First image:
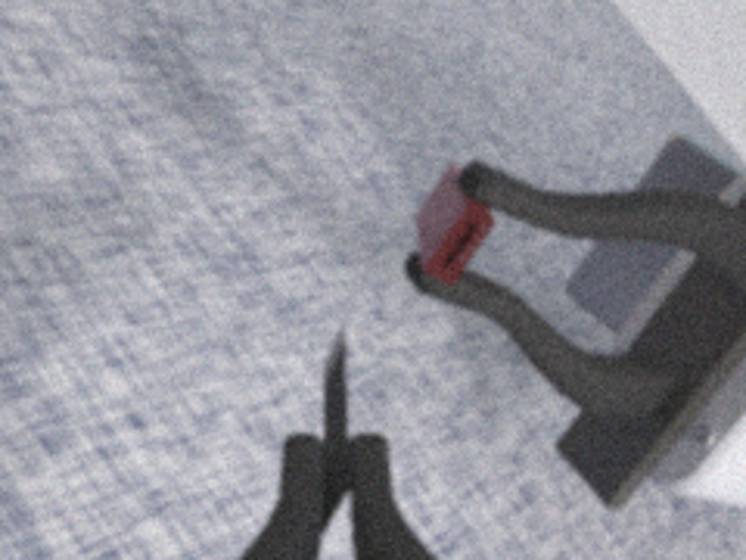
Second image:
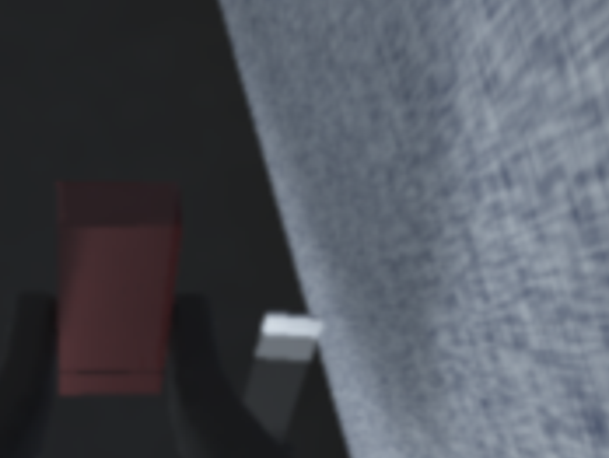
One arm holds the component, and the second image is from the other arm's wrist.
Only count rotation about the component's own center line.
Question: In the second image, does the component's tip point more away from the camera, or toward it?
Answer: Toward
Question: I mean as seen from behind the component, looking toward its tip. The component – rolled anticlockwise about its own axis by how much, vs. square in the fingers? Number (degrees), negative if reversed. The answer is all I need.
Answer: -27
